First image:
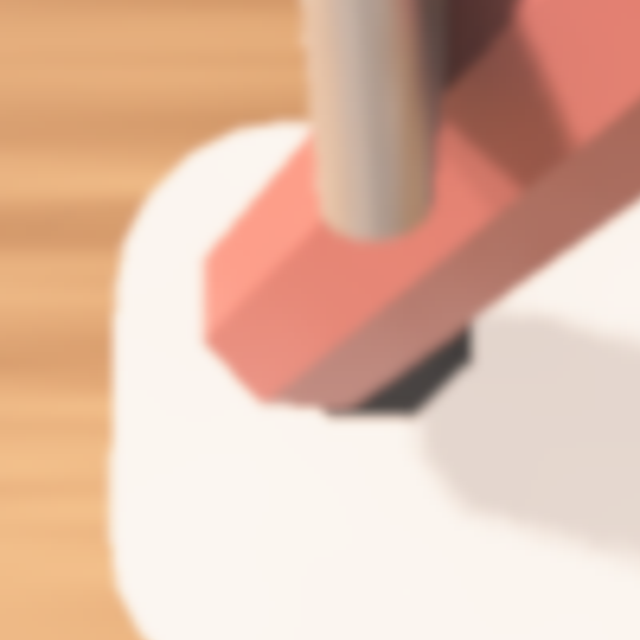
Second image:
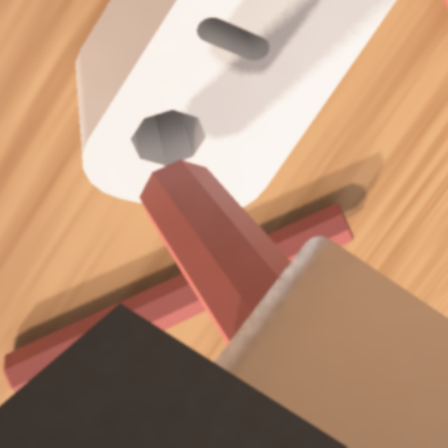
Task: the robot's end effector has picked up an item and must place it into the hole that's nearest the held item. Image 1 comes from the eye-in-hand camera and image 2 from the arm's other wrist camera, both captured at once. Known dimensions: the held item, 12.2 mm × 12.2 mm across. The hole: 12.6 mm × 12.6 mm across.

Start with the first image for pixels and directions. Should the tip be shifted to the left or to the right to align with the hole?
right
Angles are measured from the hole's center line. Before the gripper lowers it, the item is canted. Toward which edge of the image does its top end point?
Right
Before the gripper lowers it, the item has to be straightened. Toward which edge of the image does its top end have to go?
Left
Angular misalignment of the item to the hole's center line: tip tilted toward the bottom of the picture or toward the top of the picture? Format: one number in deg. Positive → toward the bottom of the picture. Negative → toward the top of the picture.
0
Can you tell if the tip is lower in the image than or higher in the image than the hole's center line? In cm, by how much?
lower, 0.14 cm
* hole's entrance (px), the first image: (372,321)
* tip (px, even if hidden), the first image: (303,307)
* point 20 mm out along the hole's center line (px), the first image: (343,261)
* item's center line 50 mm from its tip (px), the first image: (508,120)
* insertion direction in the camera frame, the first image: [0.00, 0.11, 0.99]
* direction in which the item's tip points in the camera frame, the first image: [-0.28, 0.11, 0.95]
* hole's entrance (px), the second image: (169,138)
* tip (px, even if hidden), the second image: (177,191)
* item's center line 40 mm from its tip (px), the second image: (253,292)
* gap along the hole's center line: 1.30 cm
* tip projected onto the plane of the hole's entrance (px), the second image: (168,151)
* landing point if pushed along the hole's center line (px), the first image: (324,342)
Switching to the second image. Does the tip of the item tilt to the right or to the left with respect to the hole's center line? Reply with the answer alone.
left
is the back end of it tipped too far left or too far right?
right
